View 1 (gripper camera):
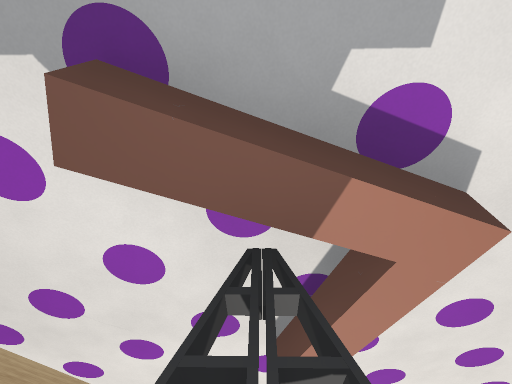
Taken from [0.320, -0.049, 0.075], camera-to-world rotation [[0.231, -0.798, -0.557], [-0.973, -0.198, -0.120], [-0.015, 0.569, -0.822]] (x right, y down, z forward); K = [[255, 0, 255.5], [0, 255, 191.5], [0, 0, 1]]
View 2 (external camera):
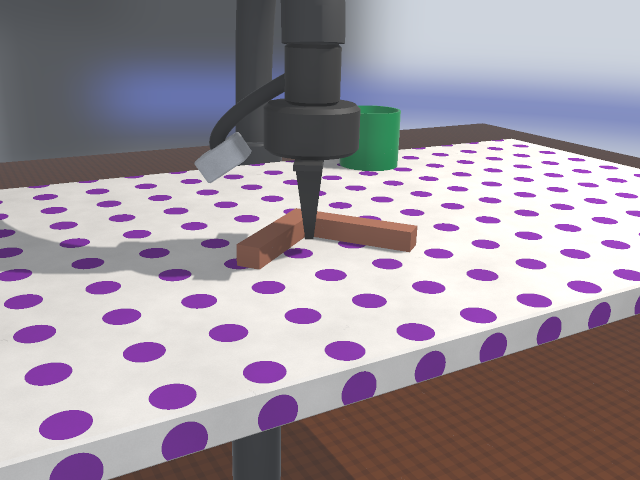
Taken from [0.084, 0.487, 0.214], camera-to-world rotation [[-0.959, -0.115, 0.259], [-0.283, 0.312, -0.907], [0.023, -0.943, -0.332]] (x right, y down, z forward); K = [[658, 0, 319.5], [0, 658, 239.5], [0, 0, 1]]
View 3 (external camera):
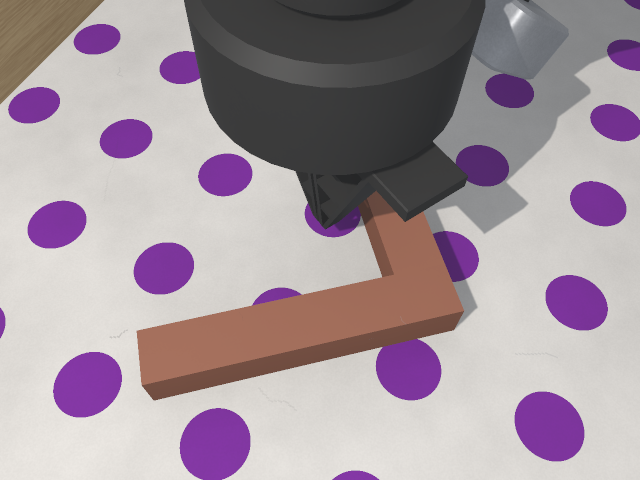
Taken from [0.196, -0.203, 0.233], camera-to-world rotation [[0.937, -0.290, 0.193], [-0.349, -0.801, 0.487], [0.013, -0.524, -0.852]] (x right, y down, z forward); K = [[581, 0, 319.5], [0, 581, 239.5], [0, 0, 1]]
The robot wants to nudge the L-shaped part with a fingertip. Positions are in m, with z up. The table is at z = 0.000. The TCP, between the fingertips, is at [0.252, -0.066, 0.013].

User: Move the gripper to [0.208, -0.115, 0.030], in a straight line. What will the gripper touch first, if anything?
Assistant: Nothing

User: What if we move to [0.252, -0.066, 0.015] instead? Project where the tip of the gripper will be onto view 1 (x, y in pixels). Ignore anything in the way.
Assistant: [261, 259]

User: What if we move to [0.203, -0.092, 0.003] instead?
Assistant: [286, 313]

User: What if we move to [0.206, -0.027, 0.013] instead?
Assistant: [148, 310]
